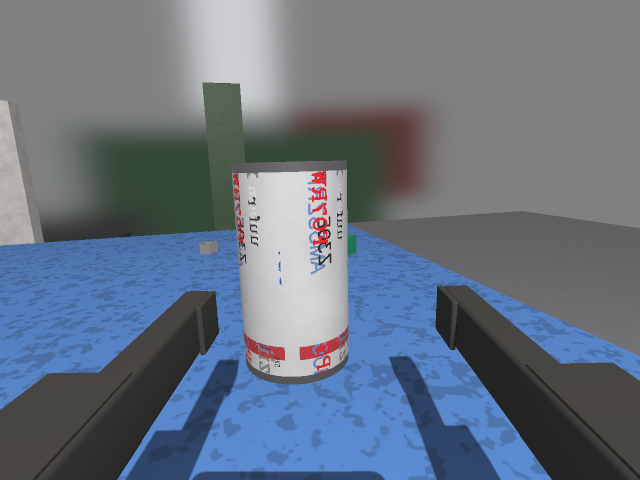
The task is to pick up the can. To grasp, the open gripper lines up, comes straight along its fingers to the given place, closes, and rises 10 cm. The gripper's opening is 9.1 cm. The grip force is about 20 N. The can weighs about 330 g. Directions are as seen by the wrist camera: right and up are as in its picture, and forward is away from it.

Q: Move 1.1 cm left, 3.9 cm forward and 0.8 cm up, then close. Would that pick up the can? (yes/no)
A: no

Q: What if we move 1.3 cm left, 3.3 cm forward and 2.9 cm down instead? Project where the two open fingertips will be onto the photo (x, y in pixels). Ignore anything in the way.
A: [209, 355] and [389, 351]

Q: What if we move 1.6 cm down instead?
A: [217, 351] and [435, 346]

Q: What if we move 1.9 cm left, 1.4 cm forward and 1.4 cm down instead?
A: [184, 337] and [383, 333]

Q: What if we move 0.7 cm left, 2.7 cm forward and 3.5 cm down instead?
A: [218, 371] and [404, 367]
